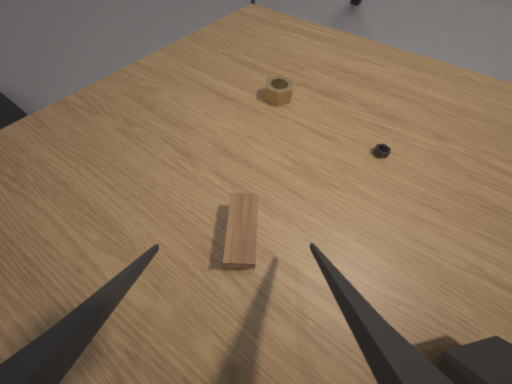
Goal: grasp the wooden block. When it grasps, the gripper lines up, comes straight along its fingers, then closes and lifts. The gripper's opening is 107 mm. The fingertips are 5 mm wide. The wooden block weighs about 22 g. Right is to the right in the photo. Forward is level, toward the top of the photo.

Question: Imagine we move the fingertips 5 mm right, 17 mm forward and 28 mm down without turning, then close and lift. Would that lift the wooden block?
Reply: Yes.
